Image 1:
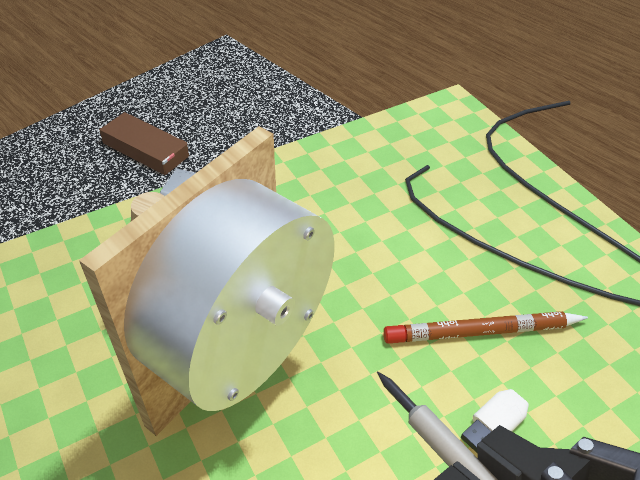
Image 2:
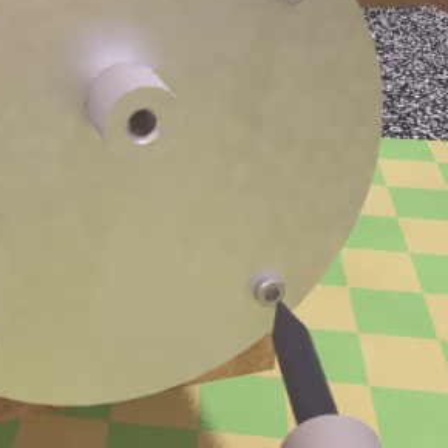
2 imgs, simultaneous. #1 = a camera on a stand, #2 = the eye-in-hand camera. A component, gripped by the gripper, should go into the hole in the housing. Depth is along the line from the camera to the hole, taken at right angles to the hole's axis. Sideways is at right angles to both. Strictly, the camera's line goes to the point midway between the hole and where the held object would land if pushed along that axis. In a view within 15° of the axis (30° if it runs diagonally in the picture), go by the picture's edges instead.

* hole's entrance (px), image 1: [285, 312]
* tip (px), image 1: [377, 371]
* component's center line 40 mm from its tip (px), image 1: [453, 452]
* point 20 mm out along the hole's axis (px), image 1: [324, 337]
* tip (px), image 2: [279, 302]
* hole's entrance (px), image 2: [144, 125]
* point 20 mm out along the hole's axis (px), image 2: [193, 189]
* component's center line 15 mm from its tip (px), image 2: [311, 400]
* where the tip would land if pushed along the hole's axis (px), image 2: [145, 128]
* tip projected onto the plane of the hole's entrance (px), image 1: [285, 312]
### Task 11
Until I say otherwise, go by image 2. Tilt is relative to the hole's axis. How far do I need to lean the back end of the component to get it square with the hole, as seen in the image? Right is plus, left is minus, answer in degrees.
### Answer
12°
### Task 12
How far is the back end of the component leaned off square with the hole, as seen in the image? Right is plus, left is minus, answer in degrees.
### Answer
-12°
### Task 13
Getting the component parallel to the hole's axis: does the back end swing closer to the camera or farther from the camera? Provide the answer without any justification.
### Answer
farther
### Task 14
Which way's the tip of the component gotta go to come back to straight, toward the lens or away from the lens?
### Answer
Toward
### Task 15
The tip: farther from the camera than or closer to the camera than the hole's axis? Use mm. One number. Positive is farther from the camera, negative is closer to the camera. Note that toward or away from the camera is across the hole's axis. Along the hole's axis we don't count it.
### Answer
0.5
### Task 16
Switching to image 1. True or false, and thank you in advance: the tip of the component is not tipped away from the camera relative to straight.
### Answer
False
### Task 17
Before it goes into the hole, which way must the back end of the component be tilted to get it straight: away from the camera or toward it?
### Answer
The back end must be tilted 7° away from the camera.
